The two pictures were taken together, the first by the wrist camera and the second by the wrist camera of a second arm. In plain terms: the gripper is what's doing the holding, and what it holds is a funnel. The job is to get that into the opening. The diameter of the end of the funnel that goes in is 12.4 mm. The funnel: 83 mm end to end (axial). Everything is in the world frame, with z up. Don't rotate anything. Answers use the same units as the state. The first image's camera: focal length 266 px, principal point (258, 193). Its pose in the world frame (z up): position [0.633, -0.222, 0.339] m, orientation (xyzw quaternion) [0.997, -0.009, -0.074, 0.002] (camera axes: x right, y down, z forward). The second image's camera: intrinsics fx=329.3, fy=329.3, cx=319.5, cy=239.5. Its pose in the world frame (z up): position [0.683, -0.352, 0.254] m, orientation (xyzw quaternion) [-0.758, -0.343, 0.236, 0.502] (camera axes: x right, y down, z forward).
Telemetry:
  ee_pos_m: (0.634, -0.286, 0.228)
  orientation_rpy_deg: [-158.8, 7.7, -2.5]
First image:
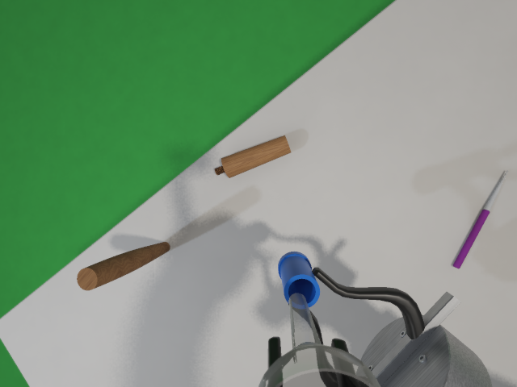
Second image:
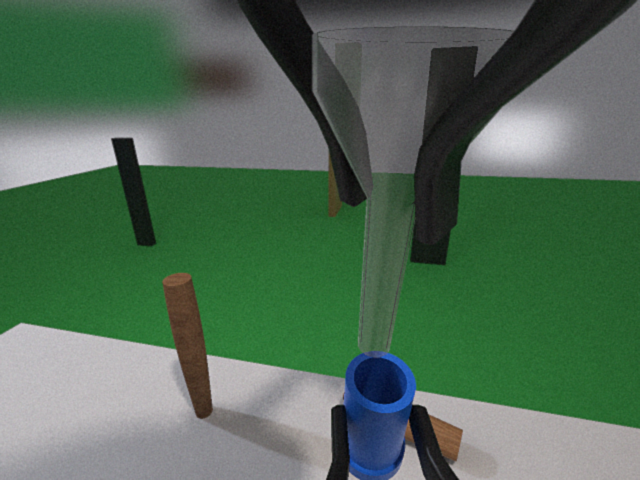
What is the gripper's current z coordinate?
0.228 m

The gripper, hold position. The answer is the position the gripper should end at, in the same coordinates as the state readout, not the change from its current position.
(0.634, -0.286, 0.228)
